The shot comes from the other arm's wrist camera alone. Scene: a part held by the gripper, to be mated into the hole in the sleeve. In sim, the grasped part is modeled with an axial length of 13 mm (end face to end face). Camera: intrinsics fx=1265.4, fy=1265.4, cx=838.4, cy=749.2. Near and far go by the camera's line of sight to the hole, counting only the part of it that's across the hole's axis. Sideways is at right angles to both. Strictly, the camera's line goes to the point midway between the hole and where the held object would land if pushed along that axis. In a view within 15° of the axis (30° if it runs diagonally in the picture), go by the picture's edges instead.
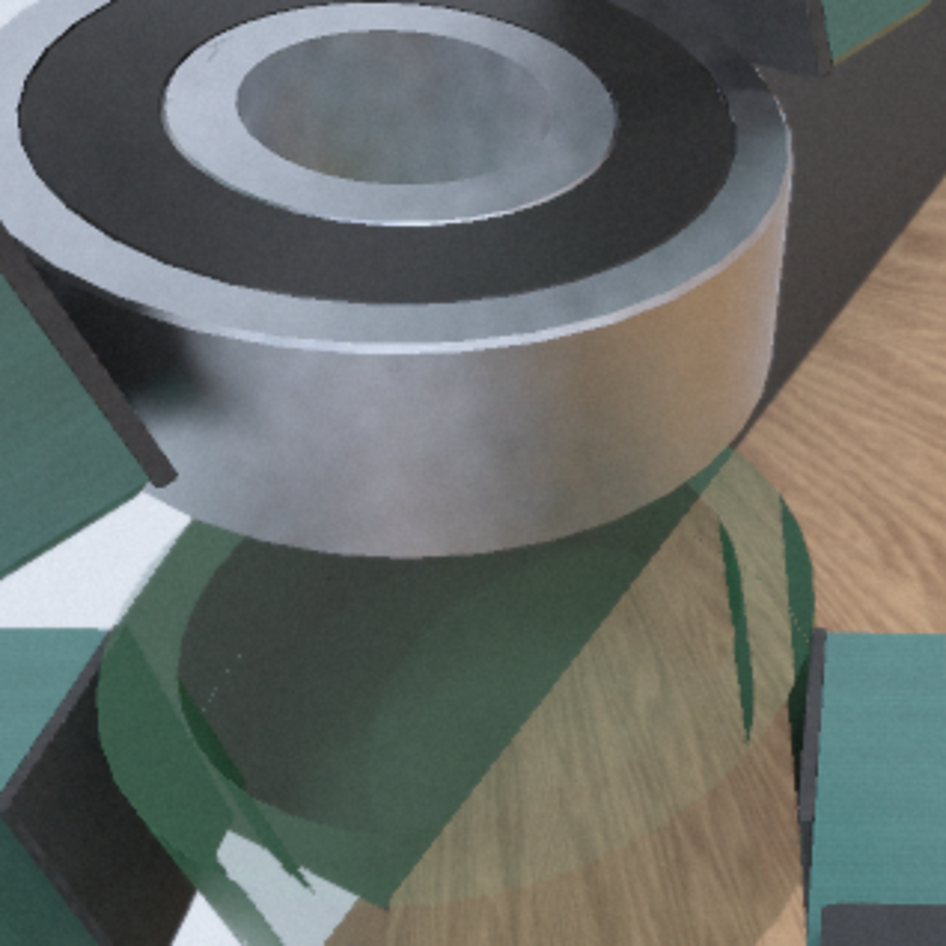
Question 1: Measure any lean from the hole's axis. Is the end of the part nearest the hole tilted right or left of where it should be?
left
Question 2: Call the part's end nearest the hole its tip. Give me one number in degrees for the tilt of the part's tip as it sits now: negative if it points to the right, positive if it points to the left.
+8°
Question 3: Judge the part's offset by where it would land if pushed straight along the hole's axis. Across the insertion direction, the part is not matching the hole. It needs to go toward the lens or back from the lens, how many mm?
Back from the lens, 2.3 mm.
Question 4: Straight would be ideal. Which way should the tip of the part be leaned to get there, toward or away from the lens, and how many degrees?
Toward the lens, 5°
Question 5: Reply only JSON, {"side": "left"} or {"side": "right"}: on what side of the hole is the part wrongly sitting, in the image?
{"side": "right"}
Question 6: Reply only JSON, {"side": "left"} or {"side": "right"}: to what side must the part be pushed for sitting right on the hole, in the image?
{"side": "left"}
